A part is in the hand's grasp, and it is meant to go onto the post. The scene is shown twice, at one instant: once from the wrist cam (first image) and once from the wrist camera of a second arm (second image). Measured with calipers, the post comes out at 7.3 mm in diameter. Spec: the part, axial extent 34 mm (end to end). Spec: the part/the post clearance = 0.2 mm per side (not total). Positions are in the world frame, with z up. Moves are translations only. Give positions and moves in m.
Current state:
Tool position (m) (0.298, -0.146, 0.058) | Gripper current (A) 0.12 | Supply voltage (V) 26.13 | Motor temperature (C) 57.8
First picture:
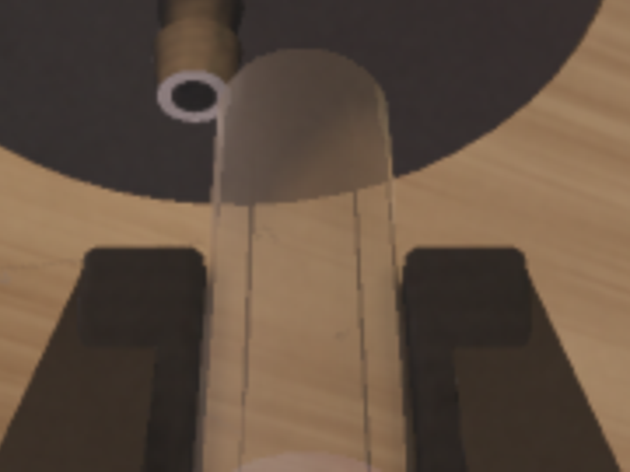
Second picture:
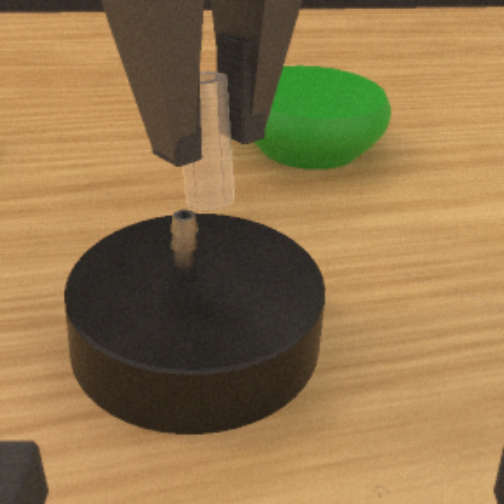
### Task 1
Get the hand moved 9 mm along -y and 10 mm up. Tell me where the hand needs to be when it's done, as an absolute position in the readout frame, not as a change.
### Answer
(0.298, -0.155, 0.068)
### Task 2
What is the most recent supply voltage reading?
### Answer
26.13 V
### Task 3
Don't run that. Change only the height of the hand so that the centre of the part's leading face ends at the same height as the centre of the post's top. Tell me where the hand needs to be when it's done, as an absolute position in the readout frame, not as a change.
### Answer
(0.298, -0.146, 0.057)
